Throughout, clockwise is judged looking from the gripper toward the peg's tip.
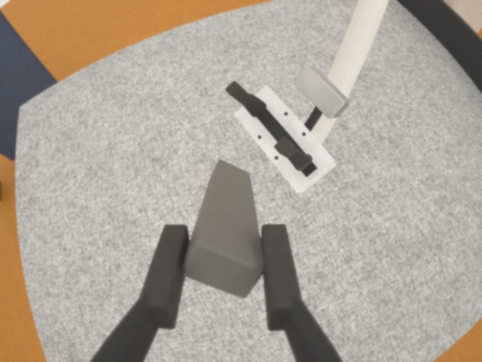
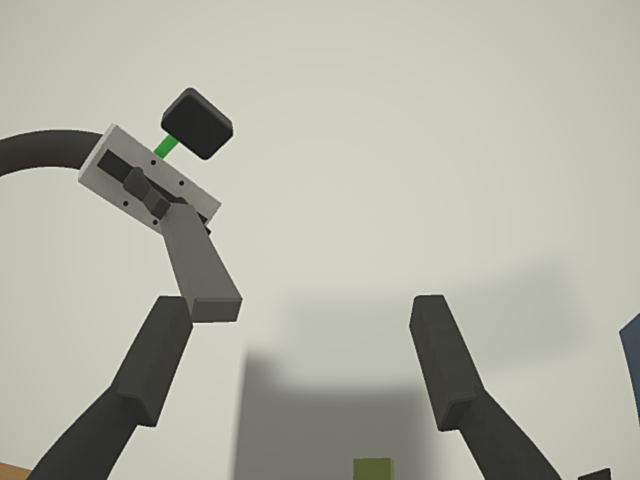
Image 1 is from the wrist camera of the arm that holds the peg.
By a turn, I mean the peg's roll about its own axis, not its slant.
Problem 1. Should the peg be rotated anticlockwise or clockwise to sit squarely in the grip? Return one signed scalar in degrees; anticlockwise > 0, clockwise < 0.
+27
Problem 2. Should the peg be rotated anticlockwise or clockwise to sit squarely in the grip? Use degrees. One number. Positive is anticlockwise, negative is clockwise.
+27
